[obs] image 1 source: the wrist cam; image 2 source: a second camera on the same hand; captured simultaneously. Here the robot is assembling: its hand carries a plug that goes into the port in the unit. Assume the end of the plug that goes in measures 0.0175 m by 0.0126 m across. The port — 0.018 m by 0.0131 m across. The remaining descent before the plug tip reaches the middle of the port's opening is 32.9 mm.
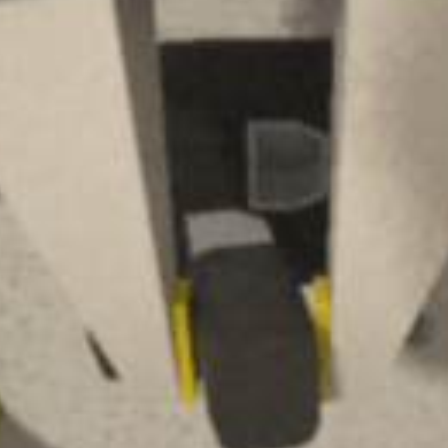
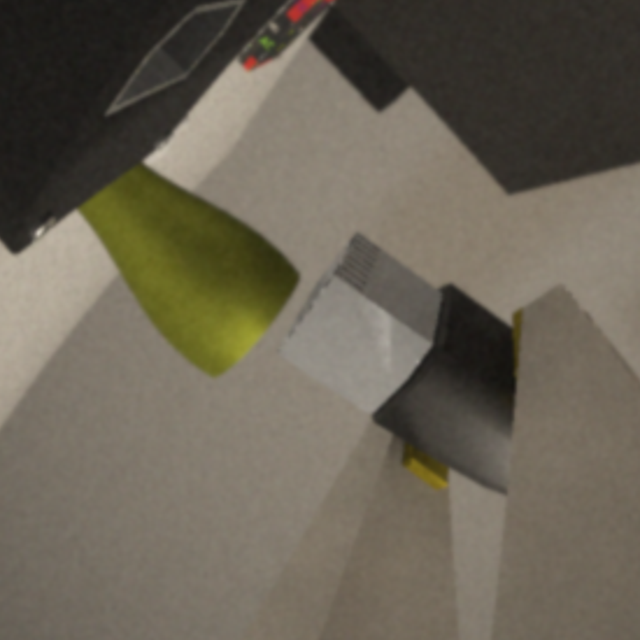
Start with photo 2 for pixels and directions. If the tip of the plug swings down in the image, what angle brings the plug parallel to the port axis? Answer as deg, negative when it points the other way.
-8

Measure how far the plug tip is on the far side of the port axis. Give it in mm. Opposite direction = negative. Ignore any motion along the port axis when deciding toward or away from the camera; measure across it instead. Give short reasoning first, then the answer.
Photo 2: tip at (320, 284), port at (184, 48)
Photo 1: tip at (228, 255), port at (288, 166)
Let g be the gap along the axis, d the offset away from photo 2's camera, and s the offset downward in photo 2
s ≈ 8.6 mm
In photo 2 it looks 33.0 mm out along the axis: 0.97 g + 0.24 d - 0.02 s = 33.0
In photo 1 it looks 15.4 mm out along the axis: 0.47 g + 0.77 d - 0.43 s = 15.4
Solving: g = 33.1 mm, d = 4.6 mm
Answer: 4.6

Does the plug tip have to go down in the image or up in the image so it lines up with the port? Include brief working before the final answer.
Tip at (320, 284), port at (184, 48)
Gap along the axis ≈ 32.9 mm
Pushed straight in, it lands at (139, 106)
Its miss has a component of 71.7 px down in the image
Scale that way ≈ 8.34 px/mm
Offset = 71.7 / 8.34 = 8.6 mm
Answer: up

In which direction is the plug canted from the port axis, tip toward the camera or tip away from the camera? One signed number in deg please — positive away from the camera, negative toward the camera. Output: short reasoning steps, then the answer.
Tip at (320, 284)
30 mm back along its center line: (496, 404)
If it were straight, that would be at (469, 416)
The difference has a component of 14.9 px toward the camera
At about 3.64 px/mm, that's 14.9 / 3.64 = 4.1 mm
Its rear end leans asin(4.1 / 30) = 8° that way, so its tip points away from the camera
Answer: 8

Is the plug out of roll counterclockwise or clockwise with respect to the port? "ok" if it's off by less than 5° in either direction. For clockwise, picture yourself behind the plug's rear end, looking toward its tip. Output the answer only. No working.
ok

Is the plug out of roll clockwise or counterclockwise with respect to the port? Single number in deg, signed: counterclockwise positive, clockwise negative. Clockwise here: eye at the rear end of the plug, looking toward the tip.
1
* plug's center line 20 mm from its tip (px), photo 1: (245, 320)
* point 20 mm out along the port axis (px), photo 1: (288, 216)
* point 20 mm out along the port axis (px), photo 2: (298, 166)
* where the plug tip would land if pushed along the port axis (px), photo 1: (237, 166)
